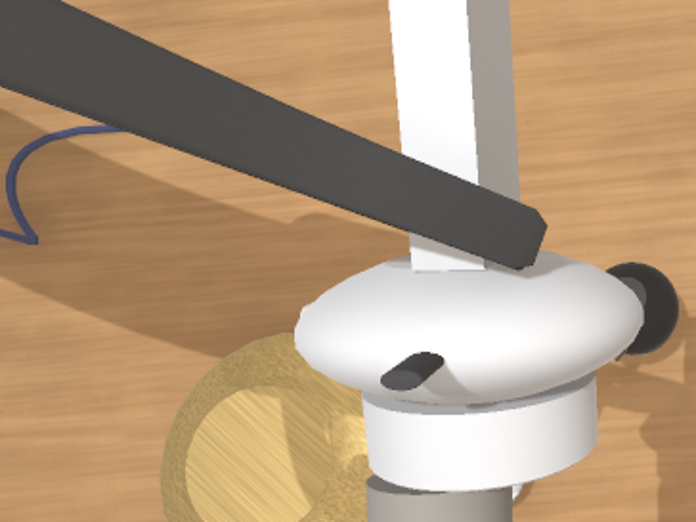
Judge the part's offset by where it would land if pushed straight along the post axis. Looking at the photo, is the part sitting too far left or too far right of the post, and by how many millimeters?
Too far right, 6 mm
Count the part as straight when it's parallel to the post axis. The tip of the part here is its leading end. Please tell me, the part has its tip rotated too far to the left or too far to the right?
Too far to the right.
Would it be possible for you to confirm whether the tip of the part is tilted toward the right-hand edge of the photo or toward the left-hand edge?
It is tilted toward the right-hand edge.
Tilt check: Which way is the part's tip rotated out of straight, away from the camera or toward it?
The tip is rotated 8° away from the camera.
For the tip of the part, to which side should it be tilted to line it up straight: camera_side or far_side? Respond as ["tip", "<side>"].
["tip", "camera_side"]
